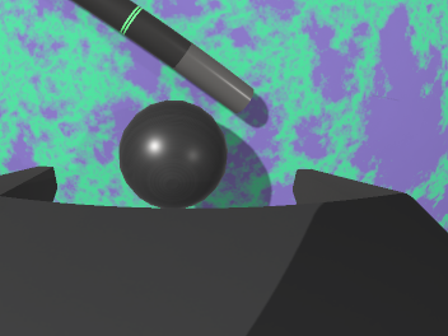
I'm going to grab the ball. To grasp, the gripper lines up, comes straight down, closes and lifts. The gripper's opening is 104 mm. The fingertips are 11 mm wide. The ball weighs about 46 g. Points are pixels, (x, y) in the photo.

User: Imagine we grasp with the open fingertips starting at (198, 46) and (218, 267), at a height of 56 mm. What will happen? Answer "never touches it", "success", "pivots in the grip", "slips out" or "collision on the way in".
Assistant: never touches it
